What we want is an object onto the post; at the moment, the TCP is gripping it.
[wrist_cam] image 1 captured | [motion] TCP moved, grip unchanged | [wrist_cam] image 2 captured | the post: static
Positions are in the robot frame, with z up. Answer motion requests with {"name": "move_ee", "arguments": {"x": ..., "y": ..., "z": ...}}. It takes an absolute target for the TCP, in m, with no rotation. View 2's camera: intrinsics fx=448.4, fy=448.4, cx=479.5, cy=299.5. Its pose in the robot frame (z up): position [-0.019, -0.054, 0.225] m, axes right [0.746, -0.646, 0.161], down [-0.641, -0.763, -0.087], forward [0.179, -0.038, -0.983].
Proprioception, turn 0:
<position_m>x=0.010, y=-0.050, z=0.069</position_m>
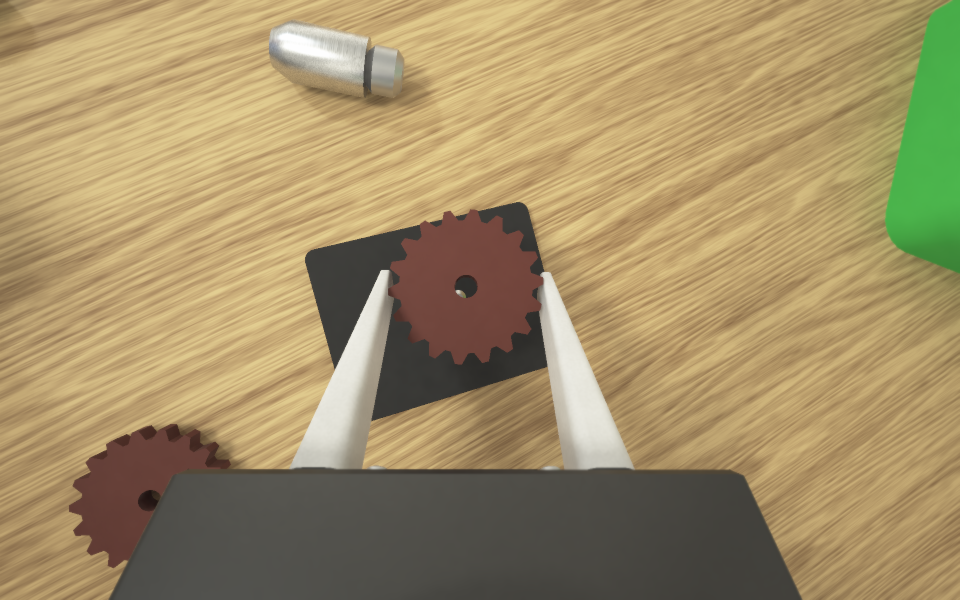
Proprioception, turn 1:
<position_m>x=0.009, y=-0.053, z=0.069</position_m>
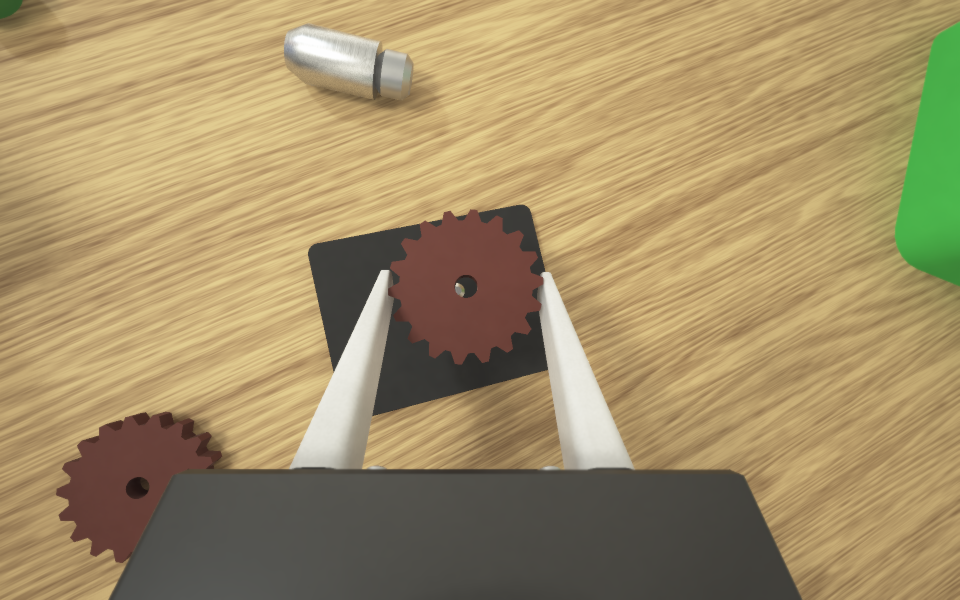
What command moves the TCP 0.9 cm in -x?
{"name": "move_ee", "arguments": {"x": 0.000, "y": -0.053, "z": 0.069}}
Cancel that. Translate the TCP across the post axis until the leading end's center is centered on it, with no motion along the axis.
{"name": "move_ee", "arguments": {"x": 0.007, "y": -0.052, "z": 0.069}}
